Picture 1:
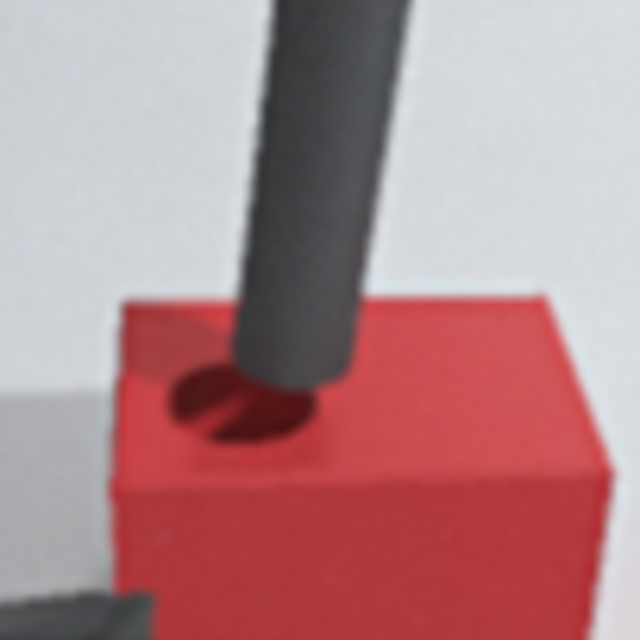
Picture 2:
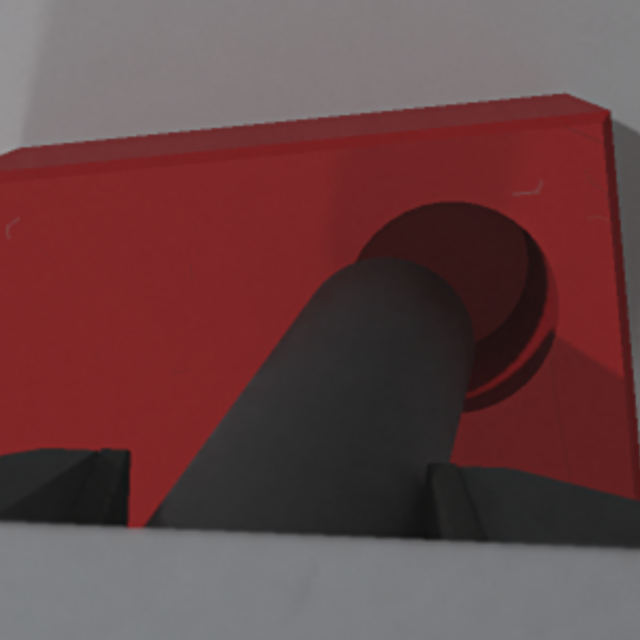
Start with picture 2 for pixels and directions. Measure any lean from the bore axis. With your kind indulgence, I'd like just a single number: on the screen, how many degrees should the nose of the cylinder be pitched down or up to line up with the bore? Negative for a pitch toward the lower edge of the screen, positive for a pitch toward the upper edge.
-2.3°
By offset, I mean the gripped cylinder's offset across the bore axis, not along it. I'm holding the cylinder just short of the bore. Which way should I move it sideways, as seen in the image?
Right.
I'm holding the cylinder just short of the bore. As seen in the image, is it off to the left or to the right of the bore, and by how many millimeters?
To the left, 6.5 mm
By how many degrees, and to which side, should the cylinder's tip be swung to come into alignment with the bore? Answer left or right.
6.4 degrees, left
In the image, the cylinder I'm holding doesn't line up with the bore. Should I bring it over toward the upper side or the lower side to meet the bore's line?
upper
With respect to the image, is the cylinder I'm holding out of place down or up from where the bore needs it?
down
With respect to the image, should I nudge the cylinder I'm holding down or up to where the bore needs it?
up
